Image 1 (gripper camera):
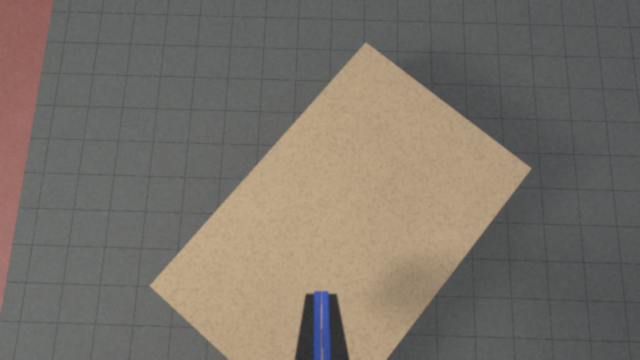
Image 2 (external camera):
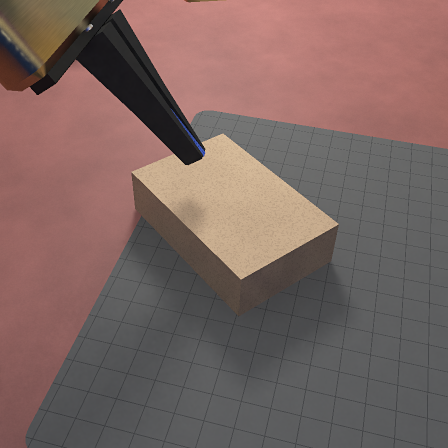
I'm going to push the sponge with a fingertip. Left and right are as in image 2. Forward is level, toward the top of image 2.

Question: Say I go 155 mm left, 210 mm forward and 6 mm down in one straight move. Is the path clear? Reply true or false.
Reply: true
